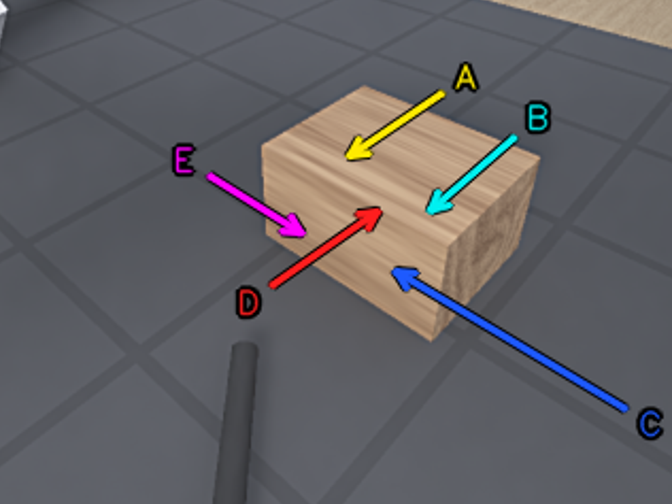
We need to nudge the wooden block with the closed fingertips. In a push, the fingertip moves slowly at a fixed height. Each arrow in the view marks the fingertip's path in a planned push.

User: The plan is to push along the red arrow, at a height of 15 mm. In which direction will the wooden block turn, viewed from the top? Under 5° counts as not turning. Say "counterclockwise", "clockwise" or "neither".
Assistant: neither

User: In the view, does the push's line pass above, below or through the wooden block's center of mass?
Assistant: Through it

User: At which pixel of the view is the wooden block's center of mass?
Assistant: [393, 198]

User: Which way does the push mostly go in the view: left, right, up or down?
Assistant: right
